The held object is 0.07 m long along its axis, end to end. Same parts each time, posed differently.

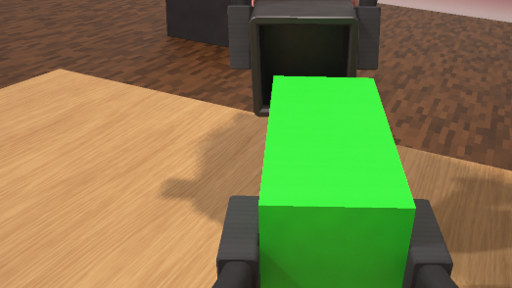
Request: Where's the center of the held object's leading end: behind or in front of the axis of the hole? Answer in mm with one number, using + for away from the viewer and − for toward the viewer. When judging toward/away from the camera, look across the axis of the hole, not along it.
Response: 8.2

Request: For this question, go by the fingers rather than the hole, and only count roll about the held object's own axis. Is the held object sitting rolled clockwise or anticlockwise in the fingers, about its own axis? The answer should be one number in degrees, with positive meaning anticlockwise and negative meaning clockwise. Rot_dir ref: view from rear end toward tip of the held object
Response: 0.0

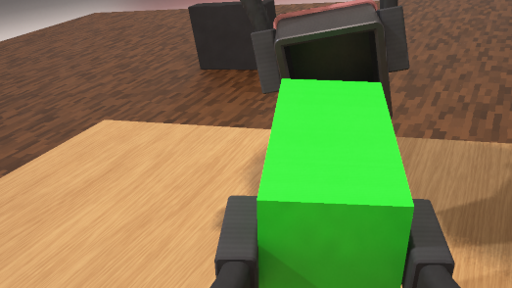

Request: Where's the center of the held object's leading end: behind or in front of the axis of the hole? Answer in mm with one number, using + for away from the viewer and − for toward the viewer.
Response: 5.6

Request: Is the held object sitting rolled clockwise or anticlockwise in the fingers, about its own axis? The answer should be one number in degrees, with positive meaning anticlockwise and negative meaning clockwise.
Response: 0.0

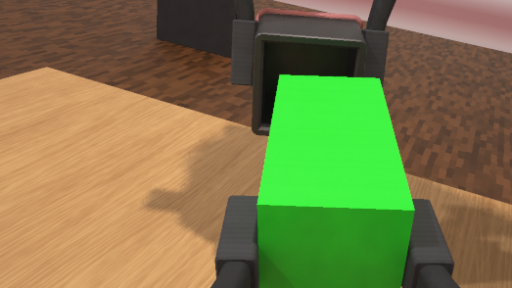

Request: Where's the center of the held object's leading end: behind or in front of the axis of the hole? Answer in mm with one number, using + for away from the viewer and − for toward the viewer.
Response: 4.0

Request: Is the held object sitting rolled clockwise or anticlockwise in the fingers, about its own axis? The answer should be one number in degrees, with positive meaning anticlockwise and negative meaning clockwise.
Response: 0.0

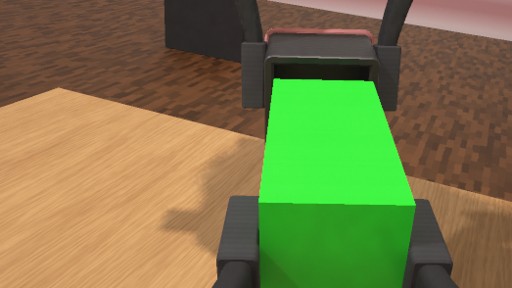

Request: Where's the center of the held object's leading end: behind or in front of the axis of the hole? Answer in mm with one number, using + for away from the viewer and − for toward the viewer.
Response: 0.0

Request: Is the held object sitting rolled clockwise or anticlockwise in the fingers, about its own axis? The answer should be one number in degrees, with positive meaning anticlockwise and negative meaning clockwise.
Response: 0.0

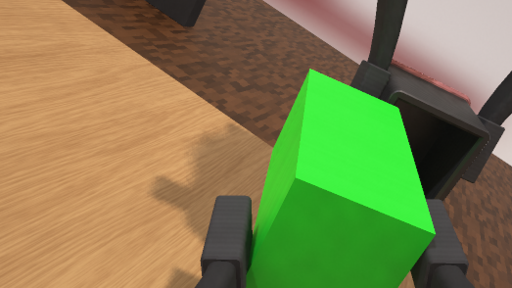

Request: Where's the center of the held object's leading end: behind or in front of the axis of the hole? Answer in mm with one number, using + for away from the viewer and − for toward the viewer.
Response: -20.5

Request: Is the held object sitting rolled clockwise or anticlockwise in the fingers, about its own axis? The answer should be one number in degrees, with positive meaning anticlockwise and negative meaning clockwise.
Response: -22.1

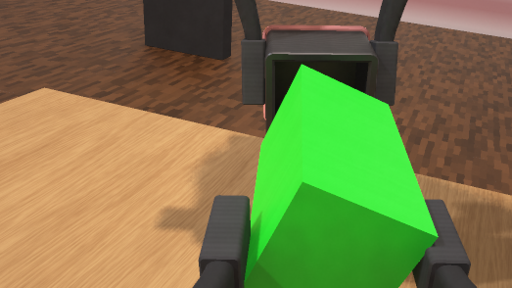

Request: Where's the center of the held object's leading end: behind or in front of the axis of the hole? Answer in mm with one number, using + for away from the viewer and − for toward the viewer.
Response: 0.1

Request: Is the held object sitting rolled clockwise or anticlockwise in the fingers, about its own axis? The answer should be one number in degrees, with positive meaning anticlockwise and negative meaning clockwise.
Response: -24.4

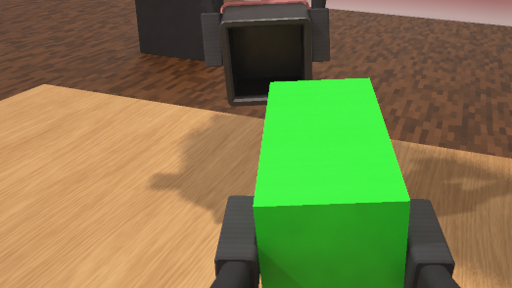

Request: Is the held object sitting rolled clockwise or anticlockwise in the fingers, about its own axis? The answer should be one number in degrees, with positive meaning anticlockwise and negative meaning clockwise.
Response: 3.9

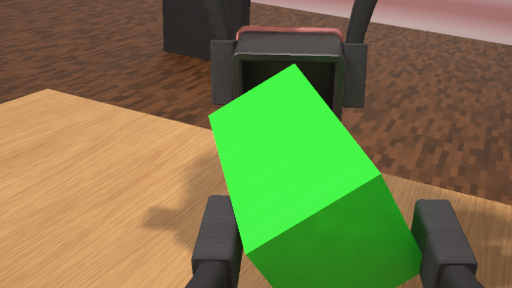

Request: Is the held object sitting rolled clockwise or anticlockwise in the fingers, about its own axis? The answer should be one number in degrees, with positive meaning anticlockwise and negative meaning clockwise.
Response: 28.8
